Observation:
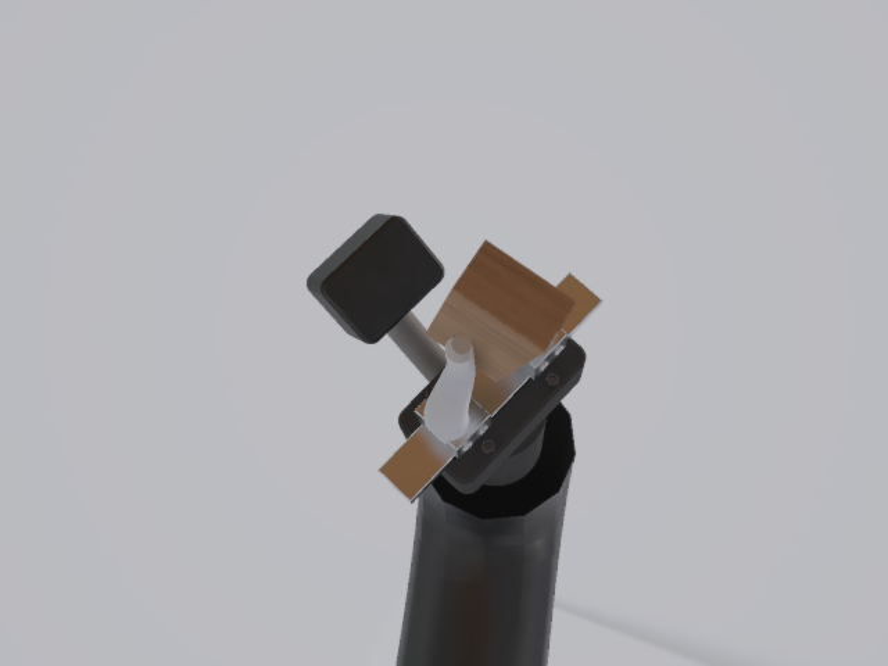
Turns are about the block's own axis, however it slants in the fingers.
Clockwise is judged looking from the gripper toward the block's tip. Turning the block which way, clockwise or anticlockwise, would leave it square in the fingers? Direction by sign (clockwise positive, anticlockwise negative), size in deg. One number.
-10
